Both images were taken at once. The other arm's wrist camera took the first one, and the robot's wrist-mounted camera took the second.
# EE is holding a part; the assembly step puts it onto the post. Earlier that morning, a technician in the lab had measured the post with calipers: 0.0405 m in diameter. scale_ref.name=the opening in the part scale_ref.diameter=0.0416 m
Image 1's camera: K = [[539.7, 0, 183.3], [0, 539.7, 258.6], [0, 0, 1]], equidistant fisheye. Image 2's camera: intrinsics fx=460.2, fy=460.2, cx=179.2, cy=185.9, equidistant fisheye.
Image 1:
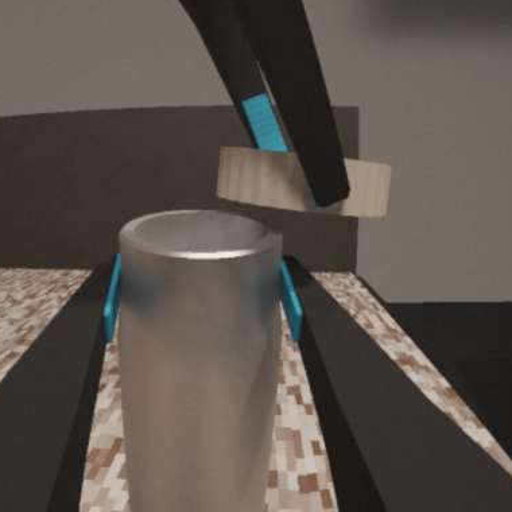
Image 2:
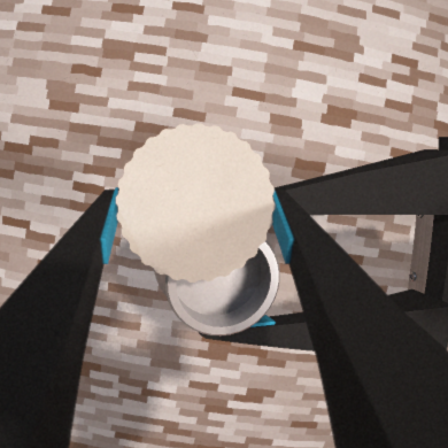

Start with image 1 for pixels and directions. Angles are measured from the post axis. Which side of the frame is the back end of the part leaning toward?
Right
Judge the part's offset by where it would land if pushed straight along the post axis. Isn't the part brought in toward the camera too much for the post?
No
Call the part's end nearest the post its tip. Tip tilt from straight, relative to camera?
8° toward the camera.
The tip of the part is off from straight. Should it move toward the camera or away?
away
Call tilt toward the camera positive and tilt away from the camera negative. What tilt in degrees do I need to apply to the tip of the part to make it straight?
-8°
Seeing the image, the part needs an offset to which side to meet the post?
The left
